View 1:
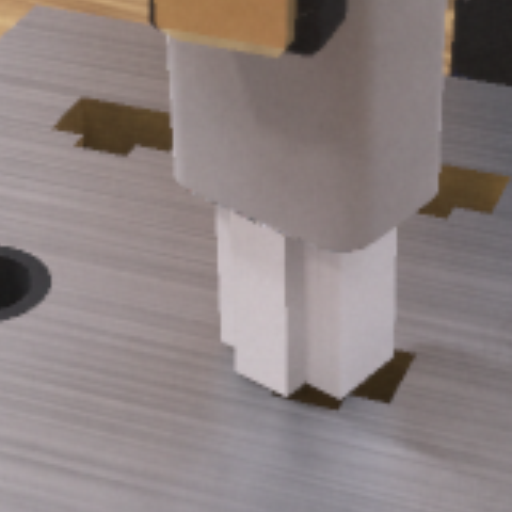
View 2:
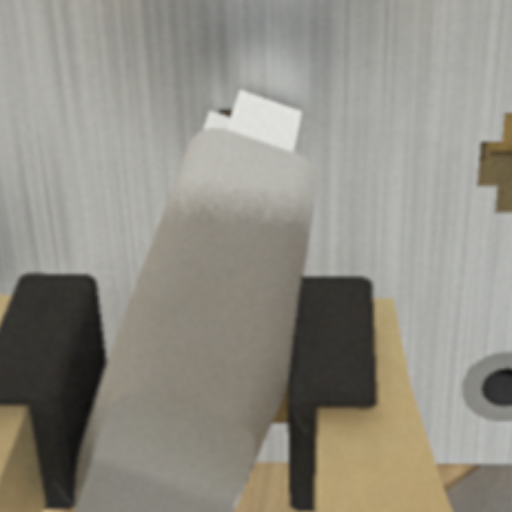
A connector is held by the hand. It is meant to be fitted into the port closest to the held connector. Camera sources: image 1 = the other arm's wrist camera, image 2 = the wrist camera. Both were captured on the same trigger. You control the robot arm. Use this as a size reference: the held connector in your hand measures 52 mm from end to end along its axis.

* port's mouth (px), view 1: [328, 362]
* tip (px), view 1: [306, 351]
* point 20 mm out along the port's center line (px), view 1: [337, 131]
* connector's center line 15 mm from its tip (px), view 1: [305, 186]
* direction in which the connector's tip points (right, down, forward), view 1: [0.03, 0.81, 0.59]
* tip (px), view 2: [254, 148]
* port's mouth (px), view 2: [253, 161]
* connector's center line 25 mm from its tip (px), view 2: [220, 273]
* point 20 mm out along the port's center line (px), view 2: [240, 261]
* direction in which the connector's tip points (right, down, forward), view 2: [0.05, -0.55, 0.84]
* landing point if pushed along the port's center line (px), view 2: [254, 146]
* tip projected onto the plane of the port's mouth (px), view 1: [306, 356]

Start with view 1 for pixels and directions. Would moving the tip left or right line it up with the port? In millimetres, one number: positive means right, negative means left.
1.7

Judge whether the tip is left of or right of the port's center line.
left

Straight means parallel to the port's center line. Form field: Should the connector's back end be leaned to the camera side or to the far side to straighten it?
The back end should be leaned 3° to the far side.

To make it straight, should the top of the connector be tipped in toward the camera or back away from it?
It should be tipped 3 degrees back away from the camera.

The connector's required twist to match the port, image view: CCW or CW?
CCW

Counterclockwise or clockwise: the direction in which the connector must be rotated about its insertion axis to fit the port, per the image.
counterclockwise

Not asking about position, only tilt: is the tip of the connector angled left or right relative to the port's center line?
right

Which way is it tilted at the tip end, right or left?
right
